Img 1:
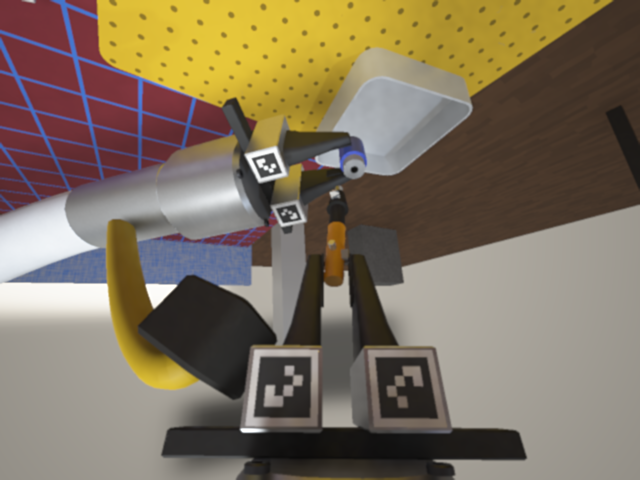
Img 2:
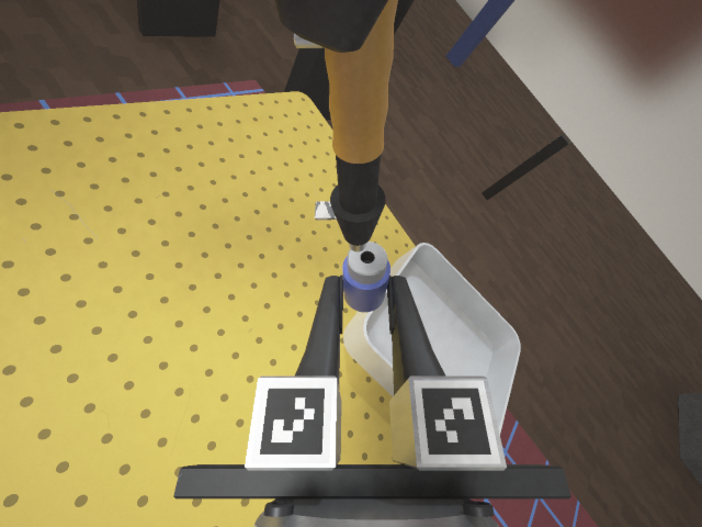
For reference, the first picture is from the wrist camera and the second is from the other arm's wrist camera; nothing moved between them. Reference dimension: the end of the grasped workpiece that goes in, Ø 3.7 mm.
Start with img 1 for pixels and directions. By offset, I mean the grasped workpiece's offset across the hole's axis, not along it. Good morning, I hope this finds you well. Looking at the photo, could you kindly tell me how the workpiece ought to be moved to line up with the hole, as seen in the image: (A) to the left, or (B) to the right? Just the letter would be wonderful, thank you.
B
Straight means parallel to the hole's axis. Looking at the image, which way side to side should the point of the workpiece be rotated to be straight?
Left
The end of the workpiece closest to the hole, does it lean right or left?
It leans right.
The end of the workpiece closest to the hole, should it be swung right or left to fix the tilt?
It should be swung left.
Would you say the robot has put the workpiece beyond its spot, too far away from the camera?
No
